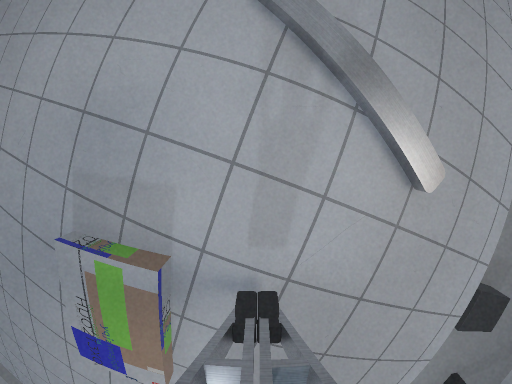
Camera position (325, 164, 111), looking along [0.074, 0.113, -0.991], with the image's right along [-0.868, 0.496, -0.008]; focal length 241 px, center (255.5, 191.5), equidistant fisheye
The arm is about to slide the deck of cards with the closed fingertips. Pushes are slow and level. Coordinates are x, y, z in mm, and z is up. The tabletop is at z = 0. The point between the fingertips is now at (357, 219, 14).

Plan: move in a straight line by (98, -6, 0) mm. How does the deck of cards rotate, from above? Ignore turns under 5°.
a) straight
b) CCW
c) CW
c

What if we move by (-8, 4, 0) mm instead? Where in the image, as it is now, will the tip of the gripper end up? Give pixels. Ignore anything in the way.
(276, 298)

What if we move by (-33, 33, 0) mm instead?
(345, 313)
